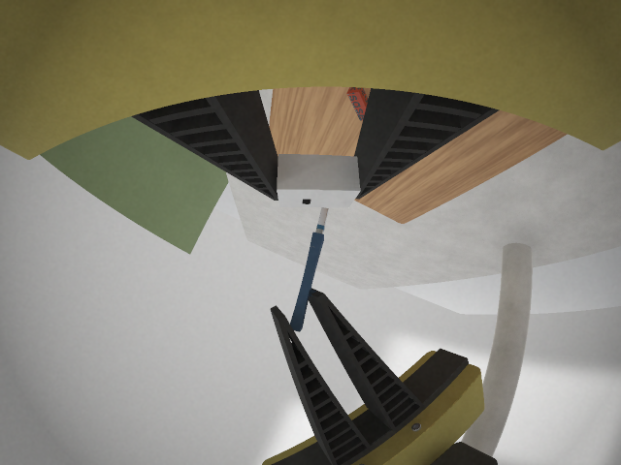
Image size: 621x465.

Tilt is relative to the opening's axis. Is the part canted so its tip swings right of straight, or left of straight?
Right

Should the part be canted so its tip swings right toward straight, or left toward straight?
Left

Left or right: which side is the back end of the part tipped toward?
Left

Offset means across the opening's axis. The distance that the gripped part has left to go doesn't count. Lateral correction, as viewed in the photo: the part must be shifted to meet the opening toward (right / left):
Left

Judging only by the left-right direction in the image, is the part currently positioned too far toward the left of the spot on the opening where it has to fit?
No

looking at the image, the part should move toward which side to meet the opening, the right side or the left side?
the left side

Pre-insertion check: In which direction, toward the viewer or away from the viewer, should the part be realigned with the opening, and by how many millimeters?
Away from the viewer, 5 mm

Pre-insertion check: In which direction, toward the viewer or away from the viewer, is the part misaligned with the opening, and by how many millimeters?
Toward the viewer, 5 mm

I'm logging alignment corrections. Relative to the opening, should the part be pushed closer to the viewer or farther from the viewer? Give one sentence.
It should be pushed farther from the viewer.
